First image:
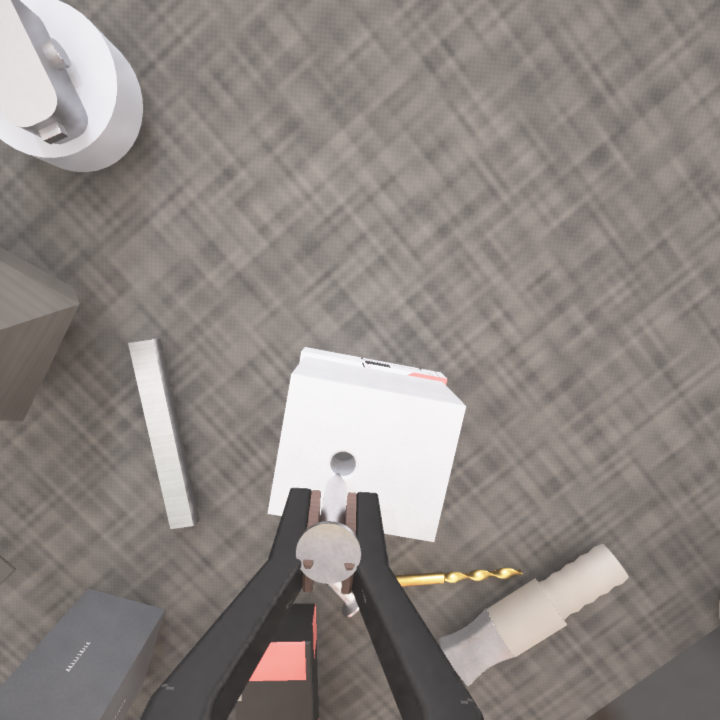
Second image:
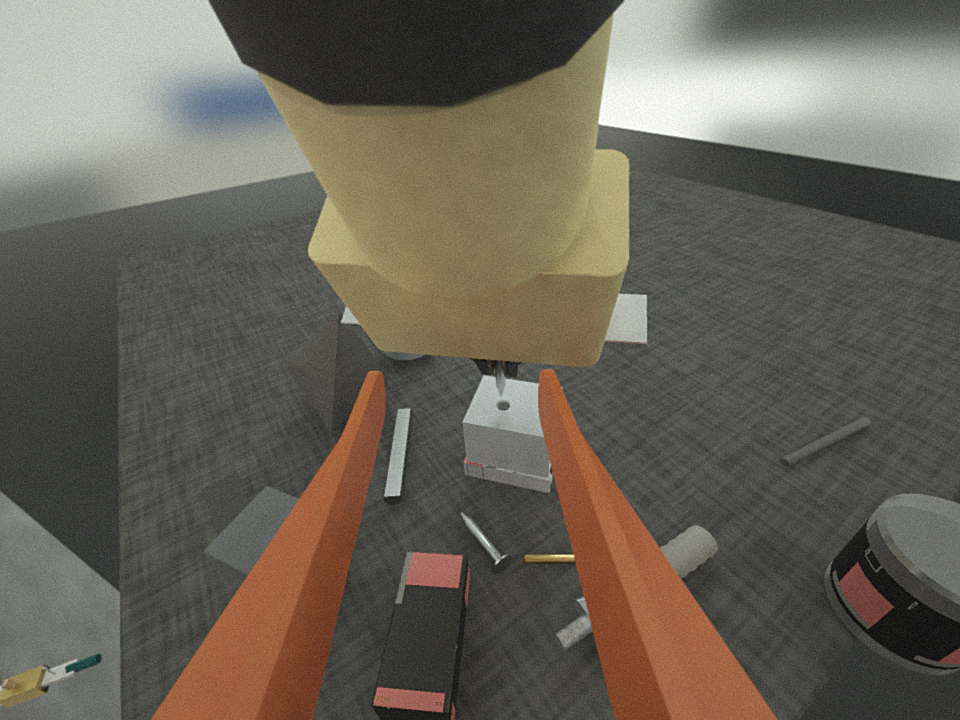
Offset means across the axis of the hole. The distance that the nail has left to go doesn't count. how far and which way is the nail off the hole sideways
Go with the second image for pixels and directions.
1.3 mm left
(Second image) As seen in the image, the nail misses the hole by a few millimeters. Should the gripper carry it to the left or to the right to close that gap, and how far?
To the right, 1.3 mm
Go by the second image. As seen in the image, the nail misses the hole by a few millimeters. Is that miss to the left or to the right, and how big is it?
To the left, 1.3 mm
